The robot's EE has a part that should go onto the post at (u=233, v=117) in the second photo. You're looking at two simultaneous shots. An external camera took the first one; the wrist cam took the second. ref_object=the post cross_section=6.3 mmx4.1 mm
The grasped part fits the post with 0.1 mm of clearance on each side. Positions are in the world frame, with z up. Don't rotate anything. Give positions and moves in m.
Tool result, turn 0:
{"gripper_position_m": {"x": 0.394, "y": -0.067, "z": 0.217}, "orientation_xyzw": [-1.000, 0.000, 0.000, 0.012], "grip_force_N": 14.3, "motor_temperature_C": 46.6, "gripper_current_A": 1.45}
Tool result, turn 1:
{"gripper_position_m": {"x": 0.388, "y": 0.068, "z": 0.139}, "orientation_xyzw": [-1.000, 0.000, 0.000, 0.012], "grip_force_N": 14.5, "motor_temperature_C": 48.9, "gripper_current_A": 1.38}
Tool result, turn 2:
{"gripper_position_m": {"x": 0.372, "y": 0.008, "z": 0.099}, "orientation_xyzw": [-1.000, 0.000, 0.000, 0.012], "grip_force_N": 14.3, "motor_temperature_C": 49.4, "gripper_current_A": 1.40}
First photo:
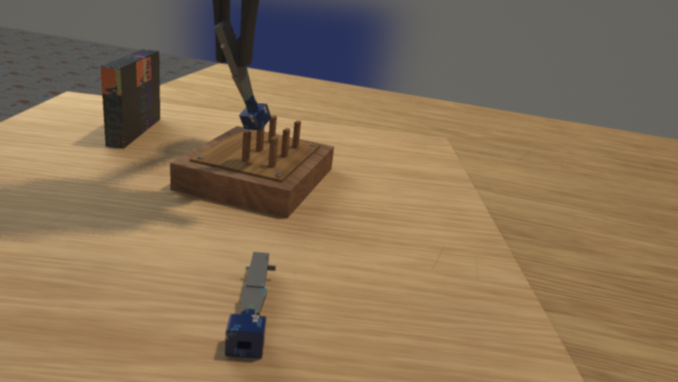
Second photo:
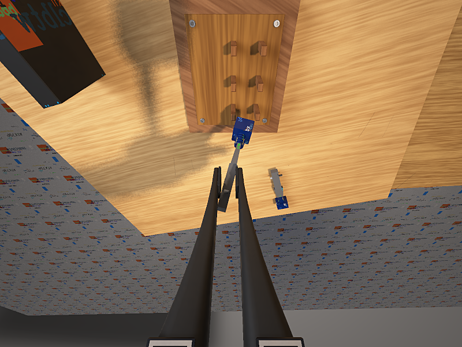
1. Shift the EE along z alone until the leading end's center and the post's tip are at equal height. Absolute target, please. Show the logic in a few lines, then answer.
Now at {"x": 0.372, "y": 0.008, "z": 0.099}
Move by {"x": 0.000, "y": 0.000, "z": -0.009}
x: 0.372 + 0.000 = 0.372
y: 0.008 + 0.000 = 0.008
z: 0.099 - 0.009 = 0.090
=> {"x": 0.372, "y": 0.008, "z": 0.090}
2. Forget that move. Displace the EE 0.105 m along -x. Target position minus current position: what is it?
{"x": -0.105, "y": 0.000, "z": 0.000}
